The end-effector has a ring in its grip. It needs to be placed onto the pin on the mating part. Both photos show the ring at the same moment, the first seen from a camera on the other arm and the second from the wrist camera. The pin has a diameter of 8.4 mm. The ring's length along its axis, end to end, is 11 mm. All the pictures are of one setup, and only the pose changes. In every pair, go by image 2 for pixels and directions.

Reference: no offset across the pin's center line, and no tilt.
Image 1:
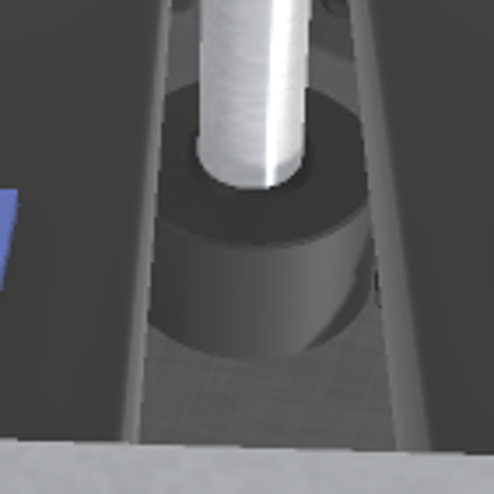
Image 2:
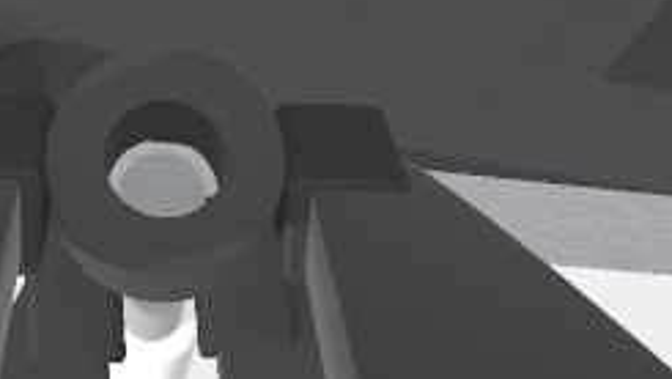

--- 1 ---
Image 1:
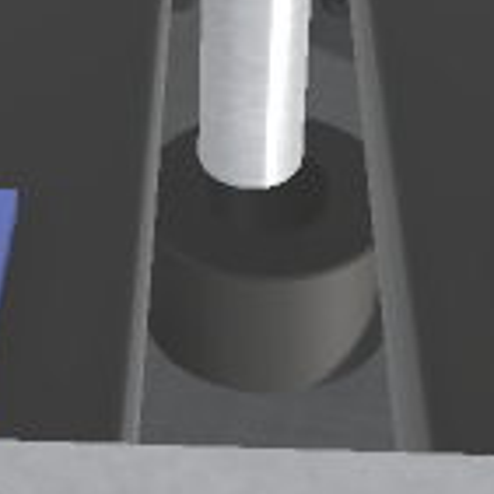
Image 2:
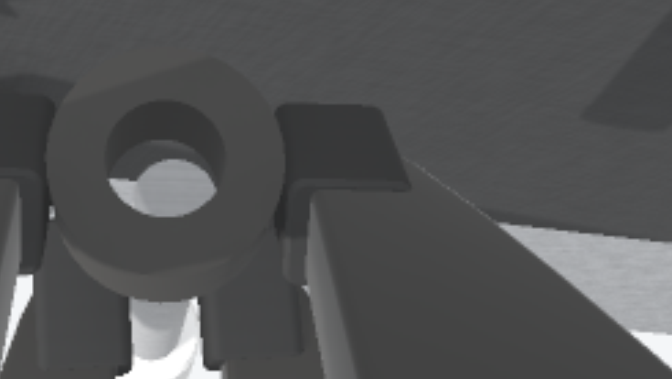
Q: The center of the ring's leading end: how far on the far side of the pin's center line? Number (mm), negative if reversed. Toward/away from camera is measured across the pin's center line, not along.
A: -1
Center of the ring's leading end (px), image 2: [162, 193]
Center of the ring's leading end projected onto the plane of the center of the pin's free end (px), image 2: [160, 203]

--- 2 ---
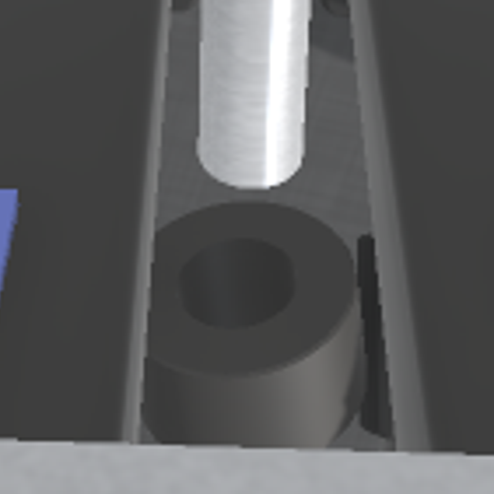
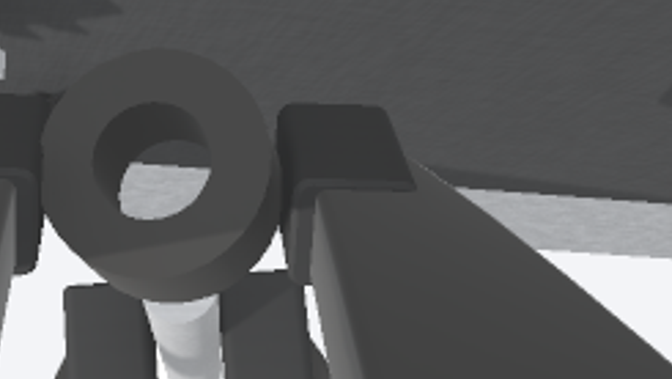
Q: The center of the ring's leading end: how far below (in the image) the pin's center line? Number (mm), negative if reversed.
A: -5
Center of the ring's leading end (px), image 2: [174, 193]
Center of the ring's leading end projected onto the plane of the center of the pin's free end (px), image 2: [181, 239]

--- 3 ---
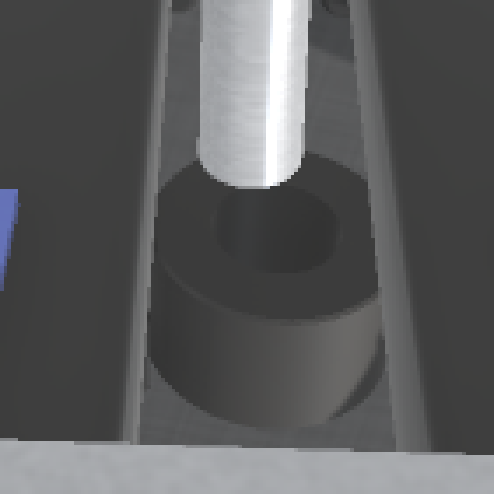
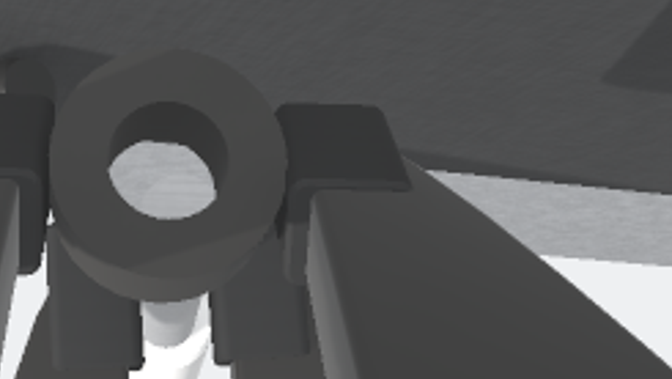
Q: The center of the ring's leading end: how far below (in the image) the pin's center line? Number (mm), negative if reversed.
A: 0
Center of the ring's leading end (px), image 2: [159, 193]
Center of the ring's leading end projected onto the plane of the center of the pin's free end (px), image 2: [157, 213]
